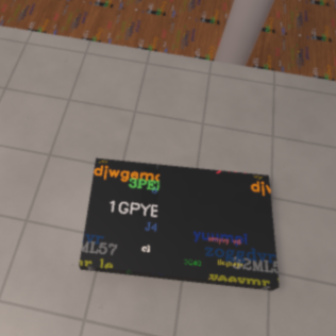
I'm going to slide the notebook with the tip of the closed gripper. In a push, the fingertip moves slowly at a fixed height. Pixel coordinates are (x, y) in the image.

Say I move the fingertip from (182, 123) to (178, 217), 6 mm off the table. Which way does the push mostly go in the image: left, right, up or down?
down

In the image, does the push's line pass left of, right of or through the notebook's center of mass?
Through it

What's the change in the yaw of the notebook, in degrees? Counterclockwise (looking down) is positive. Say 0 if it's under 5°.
0
